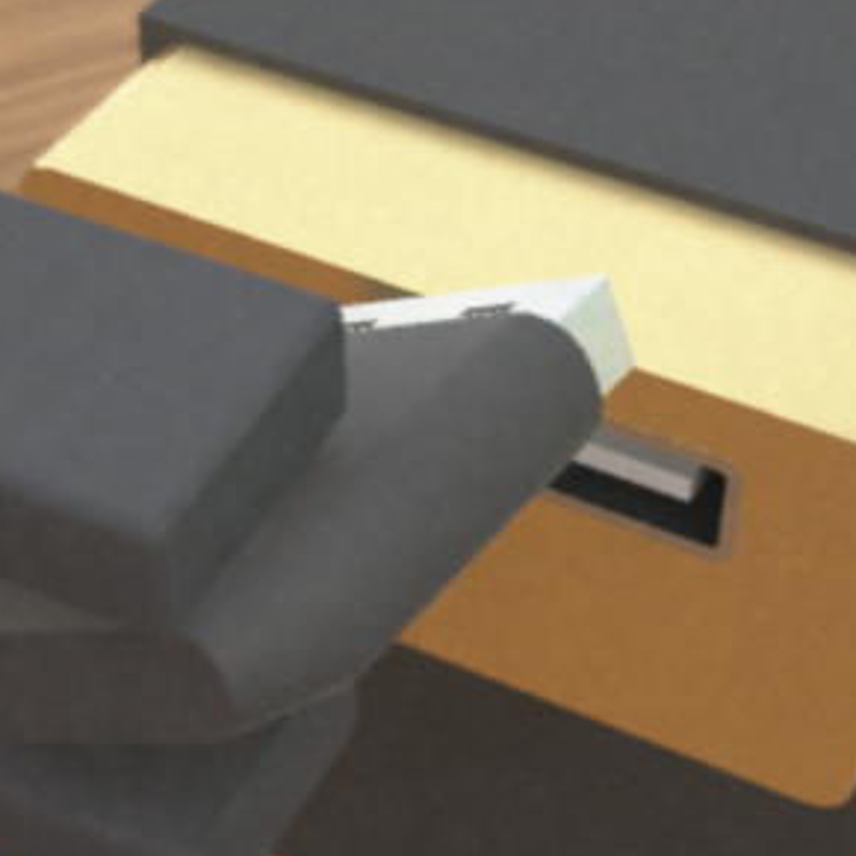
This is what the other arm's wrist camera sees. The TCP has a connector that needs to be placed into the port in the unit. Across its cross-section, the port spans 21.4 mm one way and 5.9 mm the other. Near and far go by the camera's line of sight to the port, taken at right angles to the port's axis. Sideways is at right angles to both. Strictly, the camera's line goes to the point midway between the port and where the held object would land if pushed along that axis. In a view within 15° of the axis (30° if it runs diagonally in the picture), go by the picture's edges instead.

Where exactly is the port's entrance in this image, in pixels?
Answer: (551, 450)

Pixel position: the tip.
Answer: (463, 336)

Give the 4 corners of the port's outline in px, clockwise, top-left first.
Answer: (388, 353), (728, 473), (718, 550), (386, 430)

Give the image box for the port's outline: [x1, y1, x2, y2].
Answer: [386, 353, 728, 550]

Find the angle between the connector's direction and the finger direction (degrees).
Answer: 86°

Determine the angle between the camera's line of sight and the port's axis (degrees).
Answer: 46°

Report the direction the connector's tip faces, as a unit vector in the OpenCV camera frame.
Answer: [0.53, -0.51, 0.67]

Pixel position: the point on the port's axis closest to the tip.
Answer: (528, 480)

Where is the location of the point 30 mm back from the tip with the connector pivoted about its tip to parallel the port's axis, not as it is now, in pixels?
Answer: (176, 674)

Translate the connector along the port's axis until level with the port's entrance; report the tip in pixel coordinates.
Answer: (488, 307)

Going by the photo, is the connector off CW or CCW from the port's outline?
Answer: It's off 27° CCW.

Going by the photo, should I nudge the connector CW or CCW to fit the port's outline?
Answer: Nudge it 27° CW.

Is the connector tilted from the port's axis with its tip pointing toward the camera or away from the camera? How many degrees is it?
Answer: Away, 4°

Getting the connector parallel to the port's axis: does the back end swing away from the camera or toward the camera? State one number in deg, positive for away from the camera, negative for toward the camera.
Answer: +4

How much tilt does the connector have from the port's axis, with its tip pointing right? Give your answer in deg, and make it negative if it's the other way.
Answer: +5

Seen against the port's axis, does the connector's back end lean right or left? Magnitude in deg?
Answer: Left, 5°

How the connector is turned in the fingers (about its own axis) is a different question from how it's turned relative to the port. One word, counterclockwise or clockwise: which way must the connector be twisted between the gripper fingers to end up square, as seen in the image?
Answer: clockwise

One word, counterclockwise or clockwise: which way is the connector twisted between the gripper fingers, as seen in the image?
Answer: counterclockwise

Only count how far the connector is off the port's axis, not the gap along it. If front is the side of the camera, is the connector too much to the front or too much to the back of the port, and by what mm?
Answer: Too much to the front, 5.8 mm.
